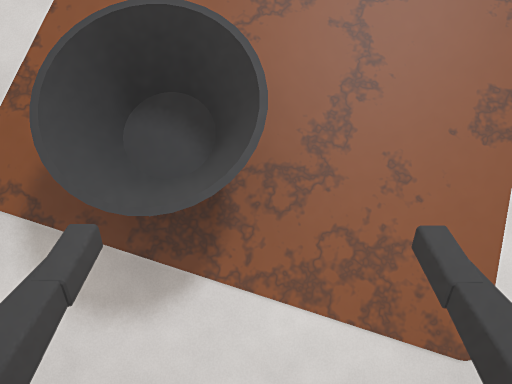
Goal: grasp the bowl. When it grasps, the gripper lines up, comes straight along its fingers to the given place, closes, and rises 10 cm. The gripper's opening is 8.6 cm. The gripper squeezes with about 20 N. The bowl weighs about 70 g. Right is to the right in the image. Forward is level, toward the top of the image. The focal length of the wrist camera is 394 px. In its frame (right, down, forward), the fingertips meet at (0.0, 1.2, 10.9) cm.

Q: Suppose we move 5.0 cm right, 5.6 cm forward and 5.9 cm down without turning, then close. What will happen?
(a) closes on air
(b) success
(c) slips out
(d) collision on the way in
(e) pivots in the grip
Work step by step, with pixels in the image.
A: Open fingertips: (273, 127) and (463, 128)
Their height above the table: 2.6 cm
Way in: a finger hits the bowl at (255, 147).
Answer: d

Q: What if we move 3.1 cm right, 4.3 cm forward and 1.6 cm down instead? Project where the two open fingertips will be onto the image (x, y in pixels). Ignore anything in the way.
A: (221, 116) and (474, 116)

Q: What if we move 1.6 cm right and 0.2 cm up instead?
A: (156, 234) and (474, 236)

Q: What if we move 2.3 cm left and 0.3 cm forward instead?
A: (20, 225) and (330, 227)

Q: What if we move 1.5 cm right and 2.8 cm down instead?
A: (176, 245) and (425, 247)

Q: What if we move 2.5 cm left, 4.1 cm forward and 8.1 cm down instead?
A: (120, 174) and (292, 175)

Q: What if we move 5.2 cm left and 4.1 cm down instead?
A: (6, 249) and (234, 250)

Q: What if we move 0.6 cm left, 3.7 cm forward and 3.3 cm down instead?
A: (127, 149) and (354, 150)
